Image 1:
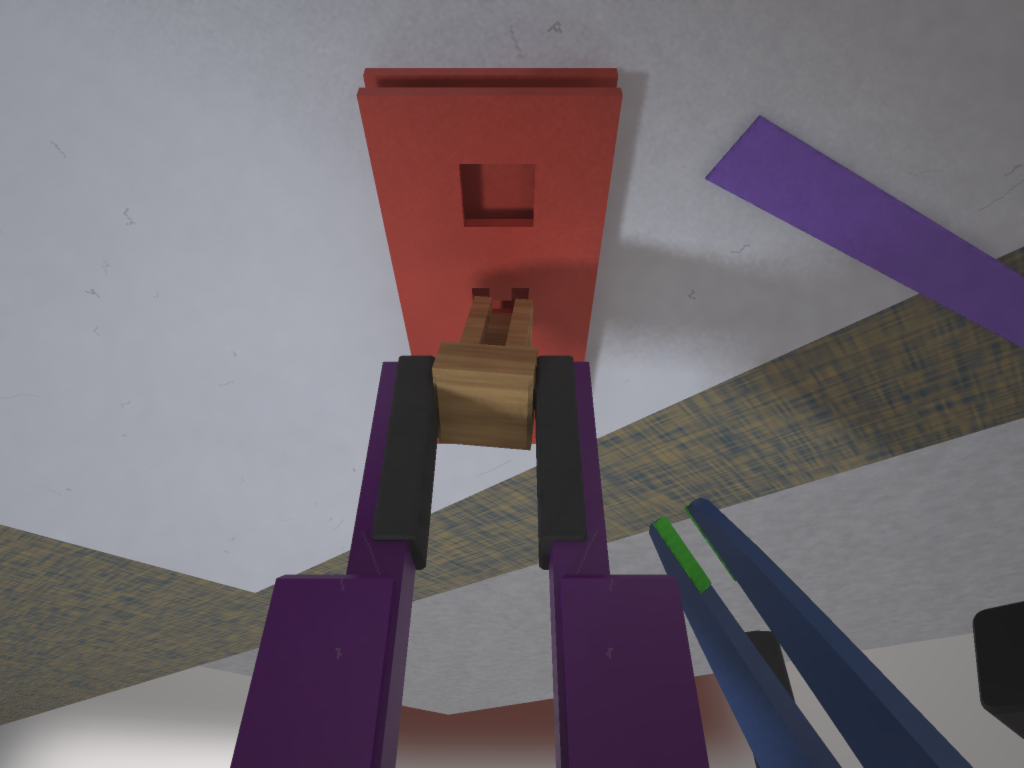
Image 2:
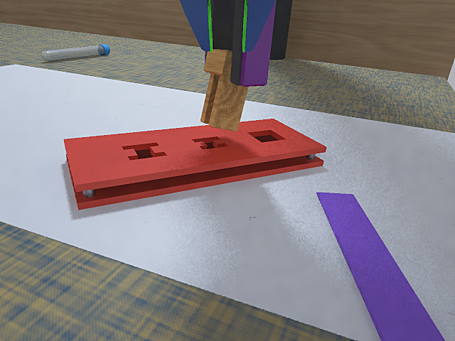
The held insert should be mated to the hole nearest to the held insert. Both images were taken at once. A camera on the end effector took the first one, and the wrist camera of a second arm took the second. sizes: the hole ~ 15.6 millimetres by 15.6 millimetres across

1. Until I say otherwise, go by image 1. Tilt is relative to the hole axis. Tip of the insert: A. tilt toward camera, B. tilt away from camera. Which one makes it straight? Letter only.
A

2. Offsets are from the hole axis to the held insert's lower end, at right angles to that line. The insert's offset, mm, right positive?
1 mm

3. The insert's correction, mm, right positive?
-1 mm

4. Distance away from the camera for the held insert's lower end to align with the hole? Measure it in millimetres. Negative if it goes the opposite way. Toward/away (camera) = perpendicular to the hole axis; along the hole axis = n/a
4

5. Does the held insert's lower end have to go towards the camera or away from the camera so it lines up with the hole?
Away

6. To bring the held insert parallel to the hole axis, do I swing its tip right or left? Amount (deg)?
7 deg left

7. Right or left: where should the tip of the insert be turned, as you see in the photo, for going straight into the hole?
left
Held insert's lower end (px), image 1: (503, 322)
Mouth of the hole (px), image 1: (500, 308)
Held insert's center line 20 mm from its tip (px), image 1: (493, 365)
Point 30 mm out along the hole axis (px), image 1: (499, 392)
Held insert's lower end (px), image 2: (218, 126)
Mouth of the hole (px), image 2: (210, 142)
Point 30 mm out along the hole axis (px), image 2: (212, 88)
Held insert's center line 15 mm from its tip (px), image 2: (224, 99)
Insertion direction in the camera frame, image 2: [-0.06, 0.90, 0.43]
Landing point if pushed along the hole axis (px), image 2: (217, 142)
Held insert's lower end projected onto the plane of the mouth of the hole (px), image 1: (504, 298)
